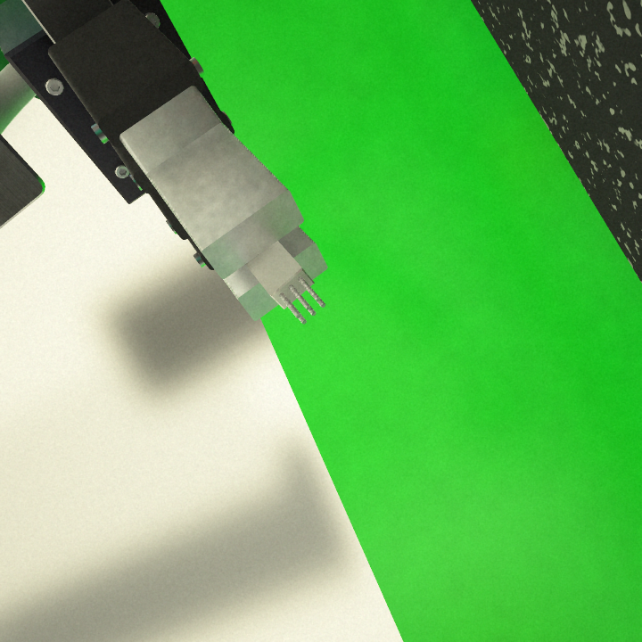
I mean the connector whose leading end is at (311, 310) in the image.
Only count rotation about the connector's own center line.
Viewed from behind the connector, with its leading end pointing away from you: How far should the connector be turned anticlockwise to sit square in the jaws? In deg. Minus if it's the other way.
+7
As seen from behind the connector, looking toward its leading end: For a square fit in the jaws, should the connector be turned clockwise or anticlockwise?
anticlockwise
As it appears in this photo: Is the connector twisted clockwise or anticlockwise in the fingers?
anticlockwise
